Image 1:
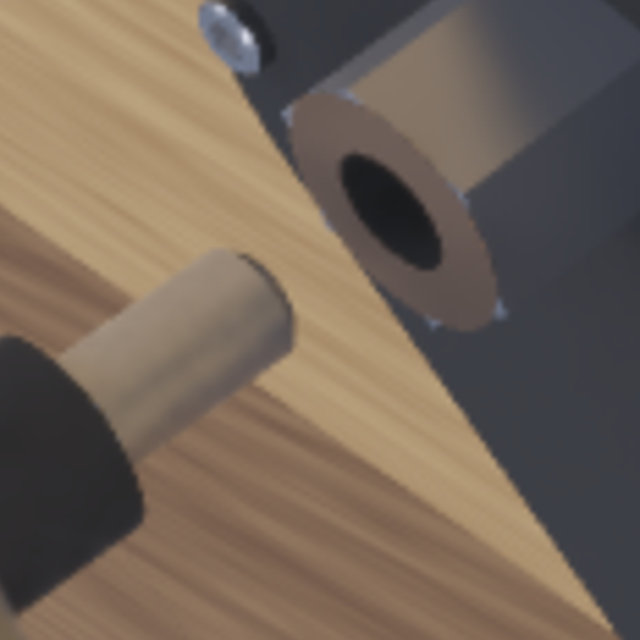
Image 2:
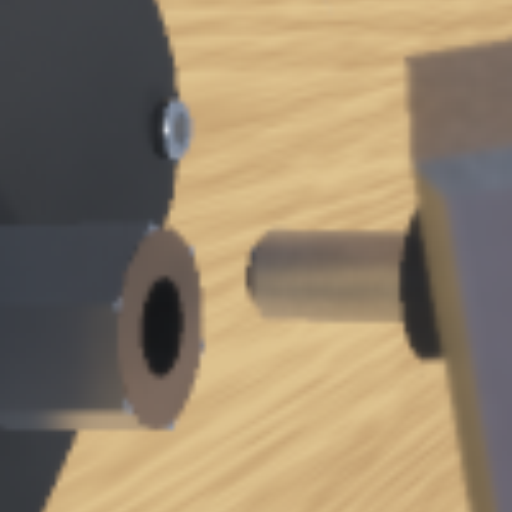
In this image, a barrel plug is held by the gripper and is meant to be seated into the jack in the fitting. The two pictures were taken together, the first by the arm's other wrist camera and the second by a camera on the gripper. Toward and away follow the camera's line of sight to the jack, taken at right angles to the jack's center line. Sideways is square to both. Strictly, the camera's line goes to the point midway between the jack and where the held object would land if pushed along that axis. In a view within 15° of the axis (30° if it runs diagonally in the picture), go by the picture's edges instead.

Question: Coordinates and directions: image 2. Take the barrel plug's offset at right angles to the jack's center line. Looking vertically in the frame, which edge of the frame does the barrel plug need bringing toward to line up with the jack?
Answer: The bottom edge
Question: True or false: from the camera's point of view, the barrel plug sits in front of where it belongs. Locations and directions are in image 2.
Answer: False
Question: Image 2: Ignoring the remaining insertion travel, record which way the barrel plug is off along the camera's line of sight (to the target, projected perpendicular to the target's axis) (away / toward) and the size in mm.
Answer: Away, 3 mm
